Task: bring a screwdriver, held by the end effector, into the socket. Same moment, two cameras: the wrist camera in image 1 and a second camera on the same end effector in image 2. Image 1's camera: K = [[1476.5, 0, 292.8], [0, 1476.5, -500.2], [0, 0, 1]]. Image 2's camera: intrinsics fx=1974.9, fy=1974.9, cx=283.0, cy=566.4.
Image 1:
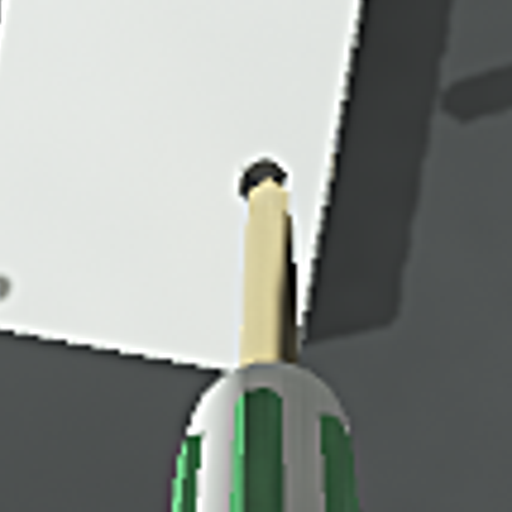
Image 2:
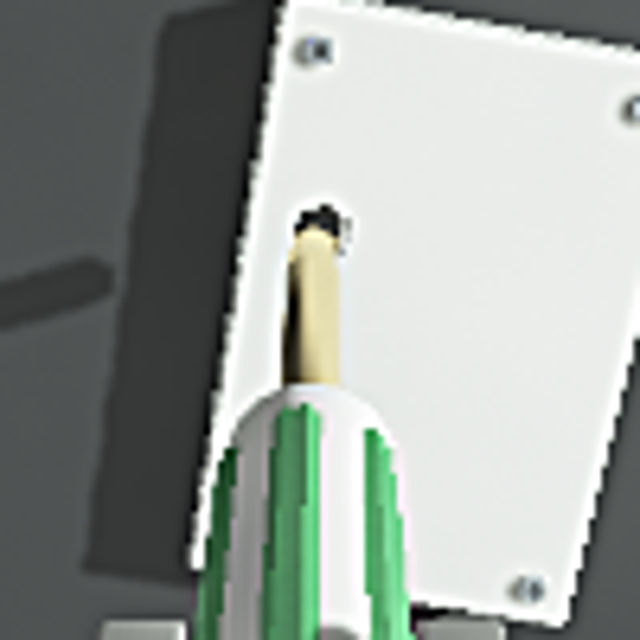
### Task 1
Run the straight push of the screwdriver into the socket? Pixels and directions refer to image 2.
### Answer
Not yet. Swing the screwdriver's tail end 5° up in the image, pivoting on its tip. Twist it 10° clockwise, as seen from its tail end. Shift the screwdriver 1 mm right and 1 mm up in the image. Then push it straight in.

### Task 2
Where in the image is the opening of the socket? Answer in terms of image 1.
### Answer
[265, 183]

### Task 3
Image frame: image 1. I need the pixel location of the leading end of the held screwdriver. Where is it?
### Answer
[269, 202]

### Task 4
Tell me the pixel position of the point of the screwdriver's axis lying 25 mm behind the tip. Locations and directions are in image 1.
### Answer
[269, 277]

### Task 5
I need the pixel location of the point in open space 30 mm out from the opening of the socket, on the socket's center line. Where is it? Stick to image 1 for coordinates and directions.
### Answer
[261, 291]

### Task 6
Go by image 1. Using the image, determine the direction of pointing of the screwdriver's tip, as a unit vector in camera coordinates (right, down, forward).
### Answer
[-0.02, 0.10, 0.99]

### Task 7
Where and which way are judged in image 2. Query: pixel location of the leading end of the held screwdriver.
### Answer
[313, 251]

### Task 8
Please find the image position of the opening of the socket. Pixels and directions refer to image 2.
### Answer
[319, 233]

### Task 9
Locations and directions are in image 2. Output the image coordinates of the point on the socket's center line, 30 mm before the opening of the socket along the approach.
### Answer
[321, 292]

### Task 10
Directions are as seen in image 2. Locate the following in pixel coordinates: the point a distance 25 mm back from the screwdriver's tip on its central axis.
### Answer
[312, 321]

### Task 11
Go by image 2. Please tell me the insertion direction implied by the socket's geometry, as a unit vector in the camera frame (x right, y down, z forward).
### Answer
[0.01, -0.37, 0.93]

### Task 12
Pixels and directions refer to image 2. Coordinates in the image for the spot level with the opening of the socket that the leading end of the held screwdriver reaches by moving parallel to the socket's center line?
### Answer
[313, 238]

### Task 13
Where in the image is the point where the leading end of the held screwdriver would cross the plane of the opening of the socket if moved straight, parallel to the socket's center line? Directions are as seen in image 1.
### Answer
[269, 179]
